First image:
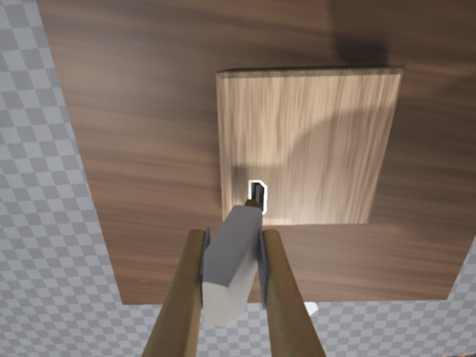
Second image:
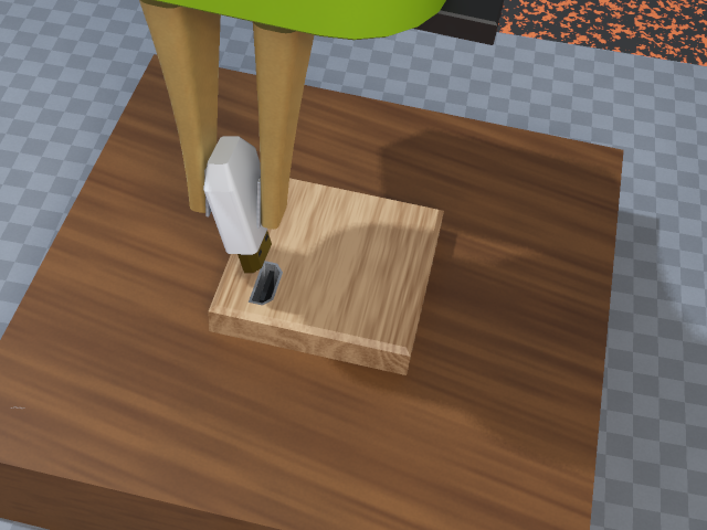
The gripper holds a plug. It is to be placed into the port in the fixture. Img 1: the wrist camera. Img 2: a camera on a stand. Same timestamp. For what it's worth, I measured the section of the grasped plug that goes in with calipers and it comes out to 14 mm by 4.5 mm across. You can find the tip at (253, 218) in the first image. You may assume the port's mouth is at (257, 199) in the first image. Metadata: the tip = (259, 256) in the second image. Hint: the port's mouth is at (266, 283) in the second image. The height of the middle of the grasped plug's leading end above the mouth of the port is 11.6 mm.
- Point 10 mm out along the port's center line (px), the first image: (259, 214)
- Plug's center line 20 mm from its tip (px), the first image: (237, 254)
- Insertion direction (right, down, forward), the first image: [0.00, -0.43, 0.90]
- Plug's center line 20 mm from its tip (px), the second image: (241, 201)
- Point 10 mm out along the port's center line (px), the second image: (267, 260)
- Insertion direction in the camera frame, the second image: [-0.08, 0.65, 0.76]
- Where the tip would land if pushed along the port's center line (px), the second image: (259, 282)
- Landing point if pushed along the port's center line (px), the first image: (251, 200)

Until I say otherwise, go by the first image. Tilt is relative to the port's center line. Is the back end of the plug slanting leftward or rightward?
It slants leftward.

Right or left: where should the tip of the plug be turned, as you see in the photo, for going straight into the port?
left

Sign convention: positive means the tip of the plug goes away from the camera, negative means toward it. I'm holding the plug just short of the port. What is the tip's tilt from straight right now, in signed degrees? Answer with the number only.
5.8

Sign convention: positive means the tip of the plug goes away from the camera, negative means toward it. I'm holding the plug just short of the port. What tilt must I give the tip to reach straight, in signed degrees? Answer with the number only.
-5.8

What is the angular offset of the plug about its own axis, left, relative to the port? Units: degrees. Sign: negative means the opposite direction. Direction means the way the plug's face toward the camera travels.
-1.3

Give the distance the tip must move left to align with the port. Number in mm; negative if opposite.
-2.3

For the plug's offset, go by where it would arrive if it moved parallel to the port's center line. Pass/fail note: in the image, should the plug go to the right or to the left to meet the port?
To the right

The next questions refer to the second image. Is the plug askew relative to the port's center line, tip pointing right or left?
Right

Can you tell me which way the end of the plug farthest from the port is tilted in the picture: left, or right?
Left
